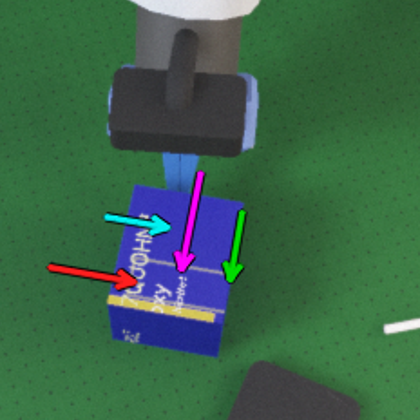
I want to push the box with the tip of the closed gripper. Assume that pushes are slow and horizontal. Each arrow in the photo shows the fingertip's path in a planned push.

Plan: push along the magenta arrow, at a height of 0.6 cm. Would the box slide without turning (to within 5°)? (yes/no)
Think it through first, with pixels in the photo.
The push goes from (200, 173) to (181, 268).
In the photo, it goes mostly down.
The center of mass is at (176, 272). Projected to the push's height, it's at (176, 287).
The push's line passes through the center of mass.
Pushing down, through the center of mass, slides it with almost no turn.
Answer: yes
